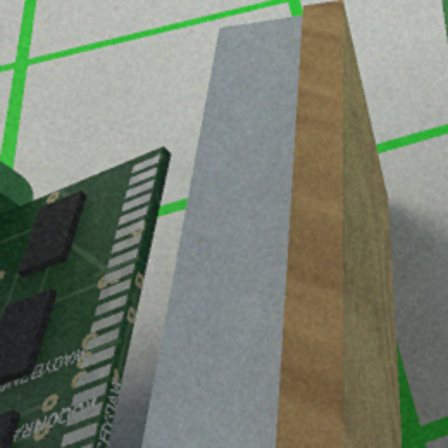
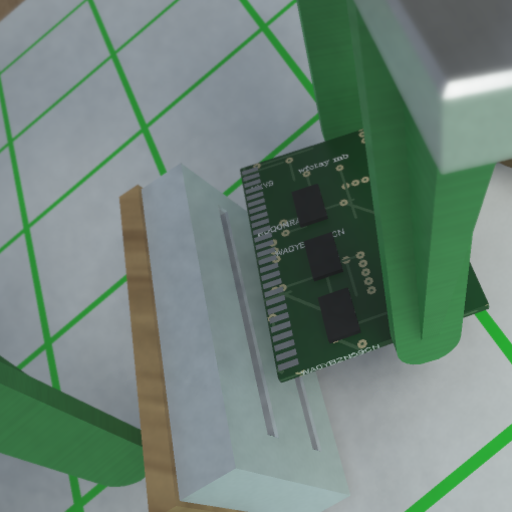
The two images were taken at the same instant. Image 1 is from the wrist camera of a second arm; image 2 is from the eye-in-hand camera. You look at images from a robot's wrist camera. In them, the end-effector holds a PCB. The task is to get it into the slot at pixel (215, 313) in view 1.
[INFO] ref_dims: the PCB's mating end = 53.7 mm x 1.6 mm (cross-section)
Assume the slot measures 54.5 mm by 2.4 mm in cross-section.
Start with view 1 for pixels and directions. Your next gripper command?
Swing the PCB's rear end 10 degrees toward the top of the picture and 16 degrees toward the viewer, pivoting on its leading end. Roll it 3 degrees anticlockwise, as seen from its rear end. Move the PCB 1.4 mm toward the top of the picture and 6.1 mm away from the viewer. Then slide it straight in.

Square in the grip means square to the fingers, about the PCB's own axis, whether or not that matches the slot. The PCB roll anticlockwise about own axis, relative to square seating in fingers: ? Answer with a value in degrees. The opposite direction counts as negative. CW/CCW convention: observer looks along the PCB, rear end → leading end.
2
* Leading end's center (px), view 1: [125, 343]
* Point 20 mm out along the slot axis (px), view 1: [18, 348]
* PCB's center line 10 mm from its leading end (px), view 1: [38, 377]
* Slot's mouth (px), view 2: [244, 307]
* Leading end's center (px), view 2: [257, 262]
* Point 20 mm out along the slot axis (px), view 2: [327, 256]
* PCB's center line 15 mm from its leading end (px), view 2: [330, 238]
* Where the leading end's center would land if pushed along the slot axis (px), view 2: [228, 280]
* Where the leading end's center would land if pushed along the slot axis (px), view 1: [199, 330]
